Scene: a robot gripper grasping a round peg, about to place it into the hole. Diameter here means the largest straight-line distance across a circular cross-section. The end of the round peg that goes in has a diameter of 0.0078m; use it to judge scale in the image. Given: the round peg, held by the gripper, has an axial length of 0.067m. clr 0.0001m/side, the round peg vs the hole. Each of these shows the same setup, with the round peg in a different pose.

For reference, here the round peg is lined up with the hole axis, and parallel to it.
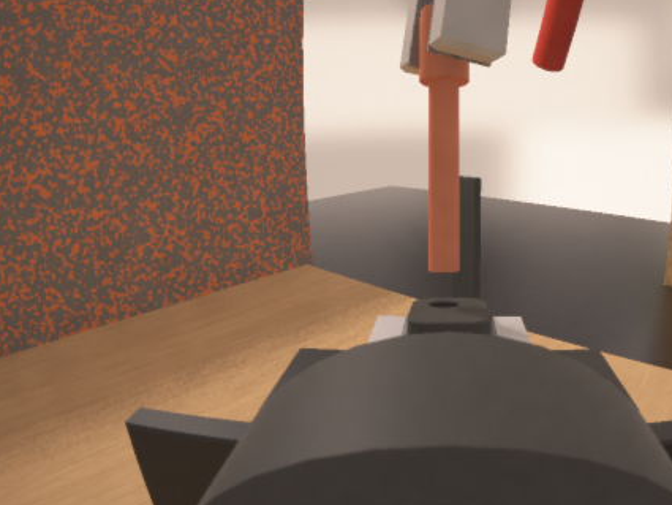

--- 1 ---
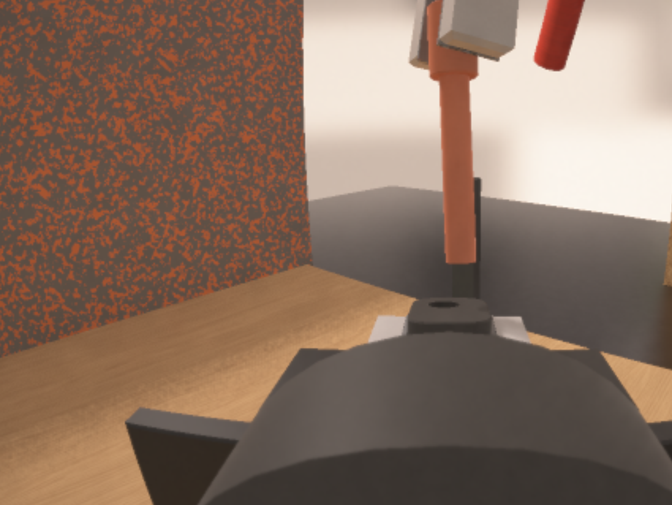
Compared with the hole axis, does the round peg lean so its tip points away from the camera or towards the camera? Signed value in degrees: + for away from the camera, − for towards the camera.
0.9

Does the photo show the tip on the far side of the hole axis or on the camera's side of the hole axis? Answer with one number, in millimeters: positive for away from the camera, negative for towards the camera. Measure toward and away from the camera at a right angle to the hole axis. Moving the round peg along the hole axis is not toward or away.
2.3

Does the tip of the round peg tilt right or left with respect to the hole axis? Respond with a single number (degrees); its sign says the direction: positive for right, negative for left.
2.3

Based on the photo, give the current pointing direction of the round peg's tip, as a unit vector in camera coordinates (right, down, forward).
[0.04, 0.99, 0.09]

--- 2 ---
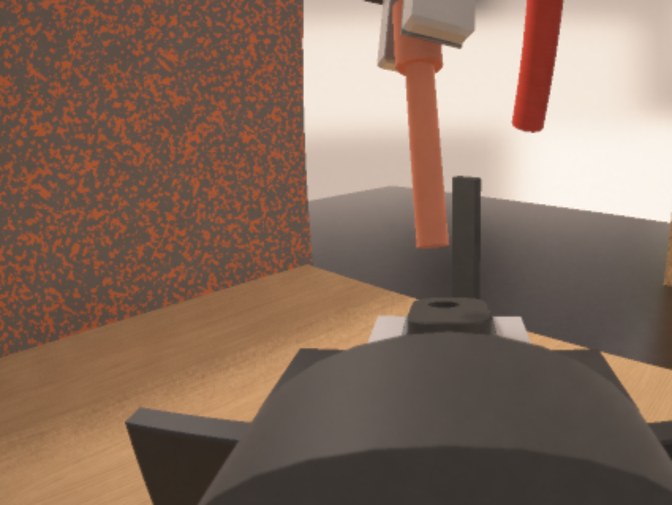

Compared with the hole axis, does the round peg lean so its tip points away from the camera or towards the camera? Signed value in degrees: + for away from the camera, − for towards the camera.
-10.4

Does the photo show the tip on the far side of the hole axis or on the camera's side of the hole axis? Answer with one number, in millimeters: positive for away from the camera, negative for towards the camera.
-3.4

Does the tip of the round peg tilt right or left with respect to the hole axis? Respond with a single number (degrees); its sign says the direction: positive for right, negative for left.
4.6

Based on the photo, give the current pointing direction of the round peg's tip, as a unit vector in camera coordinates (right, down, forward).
[0.08, 0.99, -0.10]

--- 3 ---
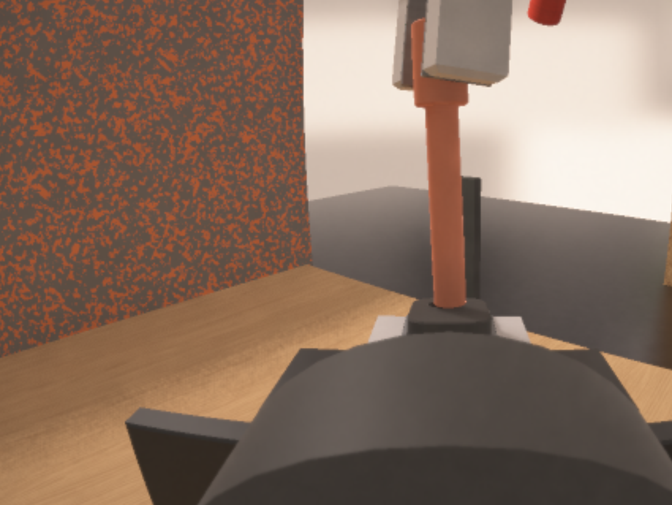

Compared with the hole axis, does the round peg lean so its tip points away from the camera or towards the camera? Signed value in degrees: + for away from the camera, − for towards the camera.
6.3

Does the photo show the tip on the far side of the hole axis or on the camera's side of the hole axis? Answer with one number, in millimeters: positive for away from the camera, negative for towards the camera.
-4.2

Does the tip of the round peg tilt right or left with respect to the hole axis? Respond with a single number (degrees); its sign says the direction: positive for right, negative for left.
2.6

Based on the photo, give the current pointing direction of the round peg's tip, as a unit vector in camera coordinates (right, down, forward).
[0.04, 0.98, 0.19]

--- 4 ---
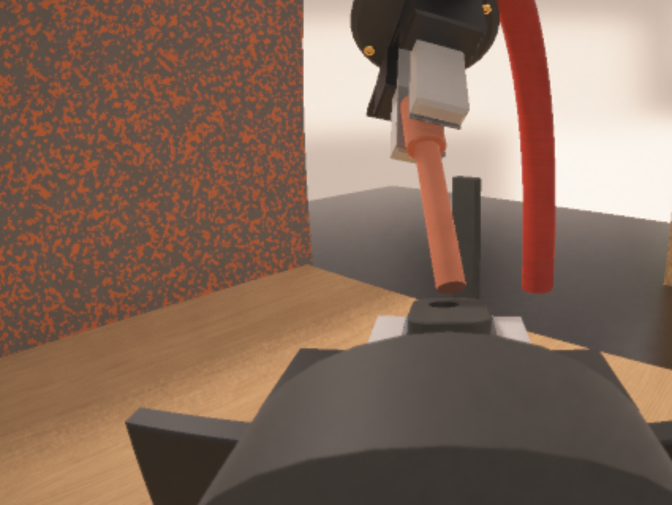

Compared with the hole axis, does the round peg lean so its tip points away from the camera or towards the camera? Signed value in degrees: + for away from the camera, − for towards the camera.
-33.5

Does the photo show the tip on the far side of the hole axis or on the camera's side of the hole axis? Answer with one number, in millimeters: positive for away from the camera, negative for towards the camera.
4.4

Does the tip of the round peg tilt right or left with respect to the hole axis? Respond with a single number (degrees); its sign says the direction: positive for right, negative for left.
9.1

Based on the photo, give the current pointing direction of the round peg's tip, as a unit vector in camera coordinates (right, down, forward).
[0.16, 0.86, -0.48]

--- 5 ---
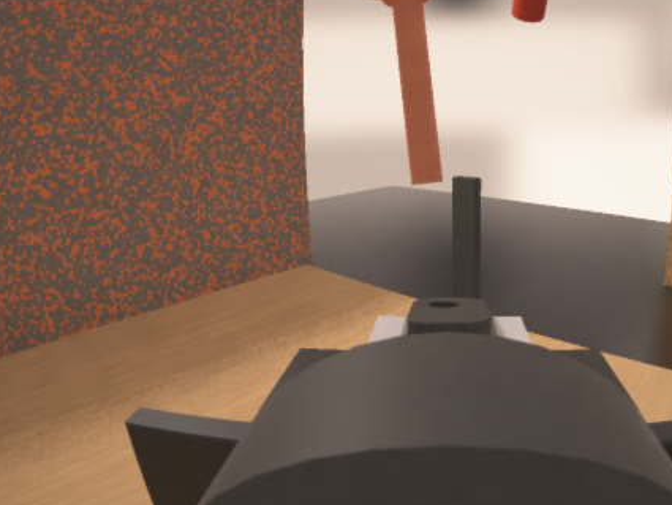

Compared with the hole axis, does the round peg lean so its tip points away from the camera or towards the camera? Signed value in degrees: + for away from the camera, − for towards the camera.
3.1

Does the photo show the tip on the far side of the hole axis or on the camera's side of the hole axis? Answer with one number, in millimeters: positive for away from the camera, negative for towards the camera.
-1.8

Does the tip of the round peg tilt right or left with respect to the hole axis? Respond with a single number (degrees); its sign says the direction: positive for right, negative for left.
6.6

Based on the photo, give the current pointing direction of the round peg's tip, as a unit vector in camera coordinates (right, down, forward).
[0.11, 0.98, 0.13]

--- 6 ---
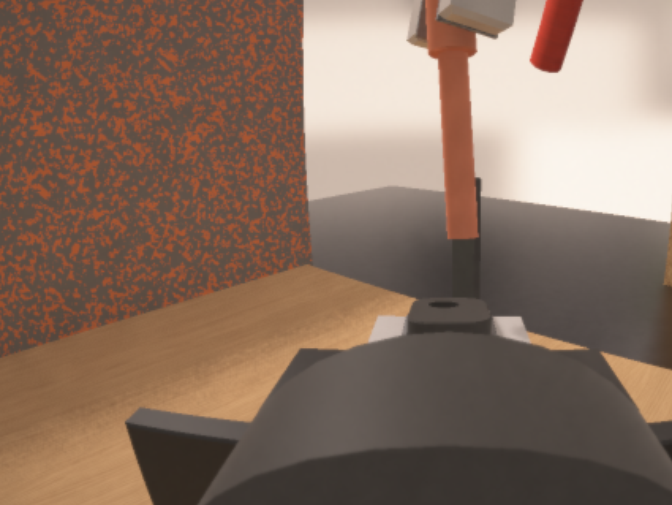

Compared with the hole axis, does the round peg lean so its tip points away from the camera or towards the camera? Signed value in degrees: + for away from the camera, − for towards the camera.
1.4

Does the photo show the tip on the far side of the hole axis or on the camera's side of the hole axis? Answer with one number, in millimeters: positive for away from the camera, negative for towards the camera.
2.1

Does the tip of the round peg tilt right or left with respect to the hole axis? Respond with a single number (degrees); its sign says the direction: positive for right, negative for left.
3.2

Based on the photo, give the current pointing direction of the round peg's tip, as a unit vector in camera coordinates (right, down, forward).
[0.05, 0.99, 0.10]

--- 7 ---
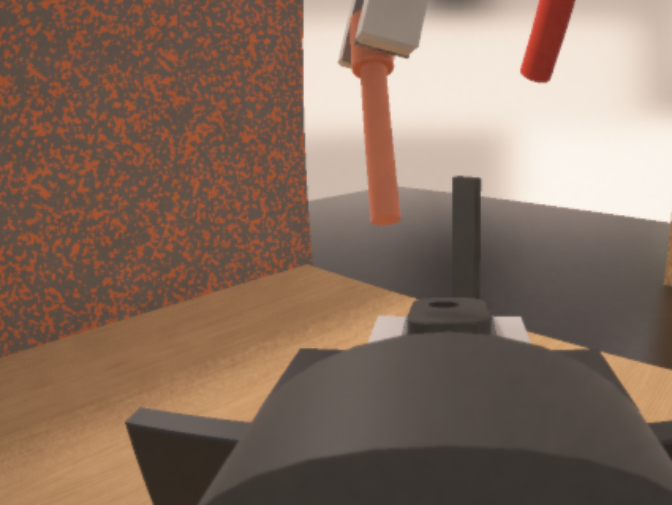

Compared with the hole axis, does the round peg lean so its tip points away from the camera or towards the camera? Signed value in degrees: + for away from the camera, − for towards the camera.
-19.8

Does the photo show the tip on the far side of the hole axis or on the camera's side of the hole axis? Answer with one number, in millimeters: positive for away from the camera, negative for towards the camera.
4.6

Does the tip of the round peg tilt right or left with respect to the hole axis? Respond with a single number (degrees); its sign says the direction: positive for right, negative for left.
6.3

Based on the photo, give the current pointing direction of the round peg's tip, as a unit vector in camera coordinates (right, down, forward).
[0.13, 0.96, -0.25]
